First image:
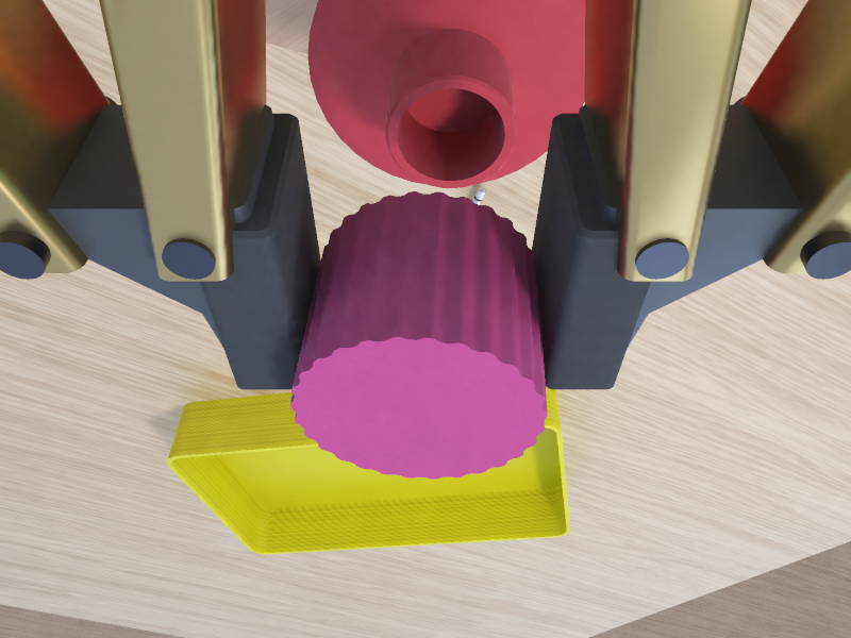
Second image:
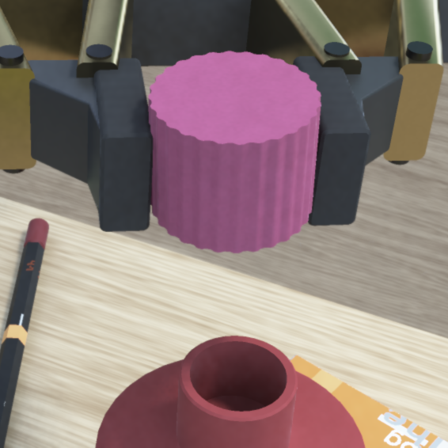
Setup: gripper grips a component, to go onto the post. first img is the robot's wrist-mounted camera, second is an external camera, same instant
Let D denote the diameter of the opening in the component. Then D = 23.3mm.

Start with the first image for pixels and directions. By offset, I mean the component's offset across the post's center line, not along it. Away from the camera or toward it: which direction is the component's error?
Toward the camera.
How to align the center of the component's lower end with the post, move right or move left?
right
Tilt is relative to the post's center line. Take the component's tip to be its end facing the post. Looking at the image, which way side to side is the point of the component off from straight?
Right
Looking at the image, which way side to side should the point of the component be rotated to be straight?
Left
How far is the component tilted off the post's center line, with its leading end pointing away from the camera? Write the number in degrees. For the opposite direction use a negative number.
0
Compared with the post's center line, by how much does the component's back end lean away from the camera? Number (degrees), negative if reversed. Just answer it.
0
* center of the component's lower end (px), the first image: (428, 276)
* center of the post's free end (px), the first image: (451, 137)
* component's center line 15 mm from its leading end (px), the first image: (421, 372)
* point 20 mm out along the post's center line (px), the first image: (451, 215)
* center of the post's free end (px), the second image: (238, 375)
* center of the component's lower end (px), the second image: (231, 201)
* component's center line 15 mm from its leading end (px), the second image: (233, 127)
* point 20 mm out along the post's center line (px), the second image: (245, 294)
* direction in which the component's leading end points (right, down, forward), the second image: [0.00, 0.79, 0.62]
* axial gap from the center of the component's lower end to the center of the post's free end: 37.1 mm
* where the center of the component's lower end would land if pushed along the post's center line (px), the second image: (218, 358)
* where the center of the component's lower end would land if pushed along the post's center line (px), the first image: (433, 113)
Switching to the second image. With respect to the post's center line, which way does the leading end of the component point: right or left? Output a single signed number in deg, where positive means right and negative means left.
+2
